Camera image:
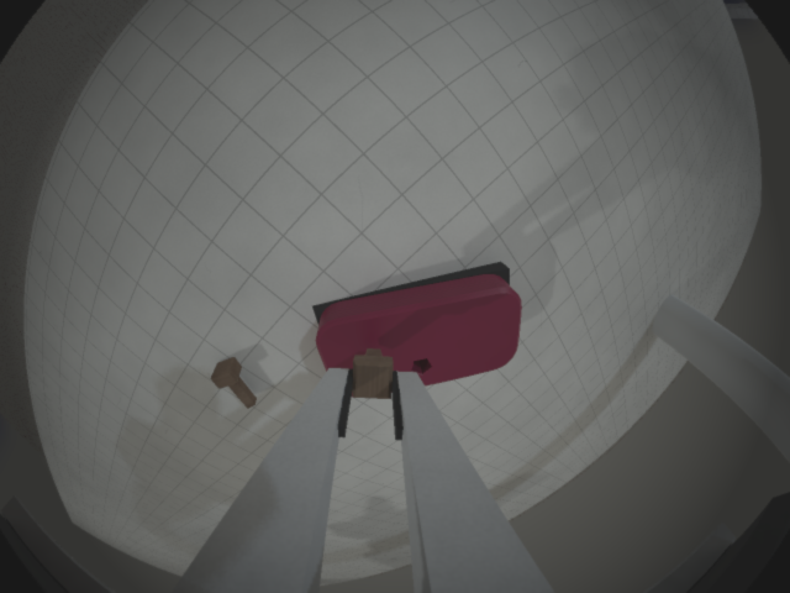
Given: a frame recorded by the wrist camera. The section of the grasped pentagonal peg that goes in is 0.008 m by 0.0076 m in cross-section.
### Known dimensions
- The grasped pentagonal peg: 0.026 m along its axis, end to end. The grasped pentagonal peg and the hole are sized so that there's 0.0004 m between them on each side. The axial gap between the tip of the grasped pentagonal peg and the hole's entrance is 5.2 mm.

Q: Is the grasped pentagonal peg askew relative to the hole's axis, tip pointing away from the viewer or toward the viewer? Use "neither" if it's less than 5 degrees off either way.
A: Away

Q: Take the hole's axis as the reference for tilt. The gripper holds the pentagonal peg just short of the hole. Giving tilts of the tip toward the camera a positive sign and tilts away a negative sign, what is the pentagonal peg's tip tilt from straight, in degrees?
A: -23°

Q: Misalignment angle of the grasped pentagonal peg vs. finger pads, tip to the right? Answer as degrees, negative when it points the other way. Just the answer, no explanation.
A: 0

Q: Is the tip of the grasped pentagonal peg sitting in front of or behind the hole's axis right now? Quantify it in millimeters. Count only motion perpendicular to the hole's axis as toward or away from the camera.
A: 13.9 mm in front

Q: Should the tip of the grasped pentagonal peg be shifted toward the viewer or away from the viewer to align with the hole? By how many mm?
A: 13.9 mm away

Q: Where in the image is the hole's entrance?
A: (421, 366)

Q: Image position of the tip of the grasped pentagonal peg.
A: (373, 357)

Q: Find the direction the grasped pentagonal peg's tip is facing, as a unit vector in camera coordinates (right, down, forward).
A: [-0.06, -0.07, 1.00]

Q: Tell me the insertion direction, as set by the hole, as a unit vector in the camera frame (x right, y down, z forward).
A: [-0.10, -0.45, 0.89]

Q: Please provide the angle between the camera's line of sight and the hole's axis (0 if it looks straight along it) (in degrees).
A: 42

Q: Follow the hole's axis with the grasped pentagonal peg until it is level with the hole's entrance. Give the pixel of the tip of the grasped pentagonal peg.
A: (373, 349)
